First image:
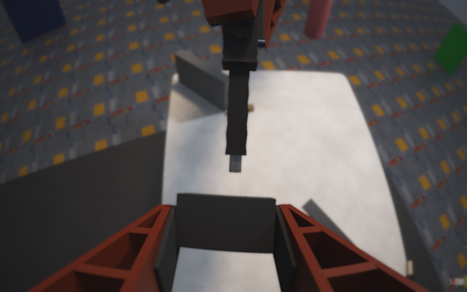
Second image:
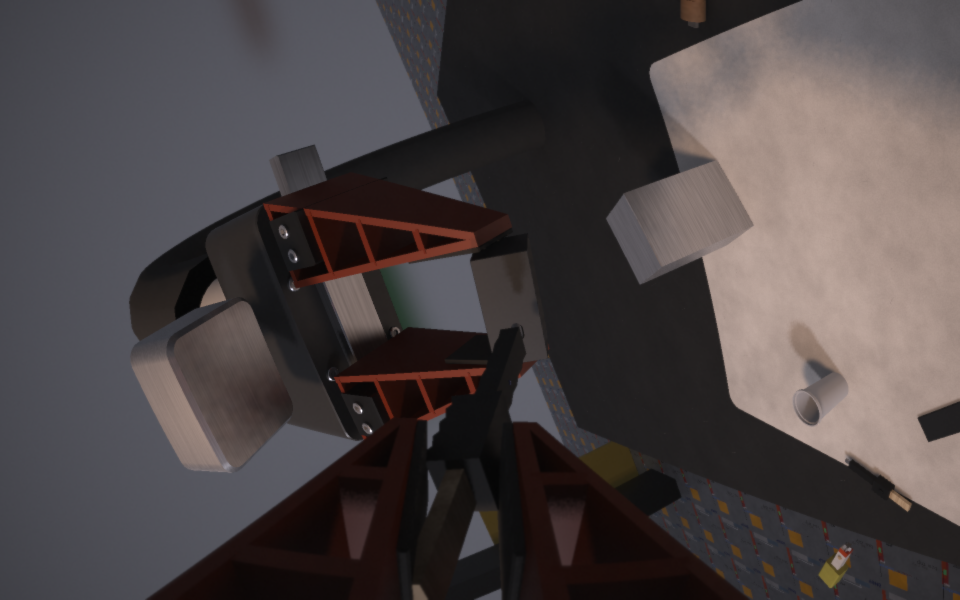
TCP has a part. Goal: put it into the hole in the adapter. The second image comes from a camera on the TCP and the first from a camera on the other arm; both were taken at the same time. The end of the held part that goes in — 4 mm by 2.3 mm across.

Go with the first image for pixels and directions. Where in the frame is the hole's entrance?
(246, 196)

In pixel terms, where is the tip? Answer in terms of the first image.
(235, 172)

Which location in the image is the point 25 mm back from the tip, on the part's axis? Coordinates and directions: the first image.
(238, 94)

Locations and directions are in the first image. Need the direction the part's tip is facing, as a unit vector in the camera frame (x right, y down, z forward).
[-0.04, 1.00, -0.04]

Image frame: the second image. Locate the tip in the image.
(517, 330)

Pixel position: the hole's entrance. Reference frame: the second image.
(517, 332)

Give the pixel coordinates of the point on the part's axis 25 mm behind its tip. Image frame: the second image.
(496, 389)

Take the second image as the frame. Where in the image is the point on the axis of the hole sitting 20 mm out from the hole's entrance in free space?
(515, 373)

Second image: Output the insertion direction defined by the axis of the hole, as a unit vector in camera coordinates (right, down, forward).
[0.10, -0.37, 0.92]

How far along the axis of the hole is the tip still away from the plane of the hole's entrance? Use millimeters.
7.5 mm

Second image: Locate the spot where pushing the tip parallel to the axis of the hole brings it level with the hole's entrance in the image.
(518, 317)

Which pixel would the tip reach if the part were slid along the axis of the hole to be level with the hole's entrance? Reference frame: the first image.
(233, 196)

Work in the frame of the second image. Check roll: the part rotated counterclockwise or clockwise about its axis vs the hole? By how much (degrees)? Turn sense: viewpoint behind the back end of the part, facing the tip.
Counterclockwise, 3°

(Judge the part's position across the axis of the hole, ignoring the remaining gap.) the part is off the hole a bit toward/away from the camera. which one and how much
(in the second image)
toward, 4.0 mm

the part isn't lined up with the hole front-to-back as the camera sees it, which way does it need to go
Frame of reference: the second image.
back, away from the camera

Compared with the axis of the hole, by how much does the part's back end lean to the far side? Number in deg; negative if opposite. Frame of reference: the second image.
2

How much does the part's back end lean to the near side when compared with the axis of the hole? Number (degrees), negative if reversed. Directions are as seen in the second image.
-2

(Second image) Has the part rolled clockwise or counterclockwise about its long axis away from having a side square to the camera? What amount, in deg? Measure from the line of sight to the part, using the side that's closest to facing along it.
Counterclockwise, 31°

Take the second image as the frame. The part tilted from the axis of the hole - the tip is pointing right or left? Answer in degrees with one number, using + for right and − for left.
7

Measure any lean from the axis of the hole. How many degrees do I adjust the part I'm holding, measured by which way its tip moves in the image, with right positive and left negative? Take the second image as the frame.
-7°

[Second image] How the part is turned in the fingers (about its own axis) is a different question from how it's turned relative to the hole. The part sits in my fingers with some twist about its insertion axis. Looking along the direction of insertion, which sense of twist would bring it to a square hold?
Clockwise

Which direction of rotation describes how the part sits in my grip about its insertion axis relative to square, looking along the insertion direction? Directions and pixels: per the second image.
Counterclockwise

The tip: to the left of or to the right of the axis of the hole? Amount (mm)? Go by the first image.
Left, 3.9 mm

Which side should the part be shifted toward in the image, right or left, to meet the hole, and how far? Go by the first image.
Right, 3.9 mm
